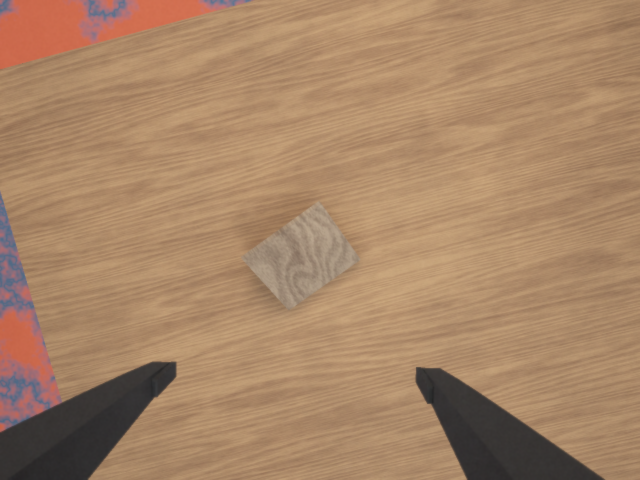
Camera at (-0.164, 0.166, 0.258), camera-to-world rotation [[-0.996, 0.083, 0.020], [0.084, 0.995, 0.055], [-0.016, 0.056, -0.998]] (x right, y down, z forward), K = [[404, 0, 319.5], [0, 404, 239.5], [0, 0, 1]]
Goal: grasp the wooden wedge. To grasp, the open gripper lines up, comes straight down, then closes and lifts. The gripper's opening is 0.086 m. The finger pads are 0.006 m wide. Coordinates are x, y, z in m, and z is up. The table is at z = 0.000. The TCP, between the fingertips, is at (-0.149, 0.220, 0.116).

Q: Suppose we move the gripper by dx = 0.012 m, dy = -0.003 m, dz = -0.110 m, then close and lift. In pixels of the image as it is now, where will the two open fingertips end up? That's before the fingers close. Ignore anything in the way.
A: (221, 300) and (357, 303)

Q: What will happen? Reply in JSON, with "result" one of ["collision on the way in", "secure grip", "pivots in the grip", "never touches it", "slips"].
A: {"result": "slips"}
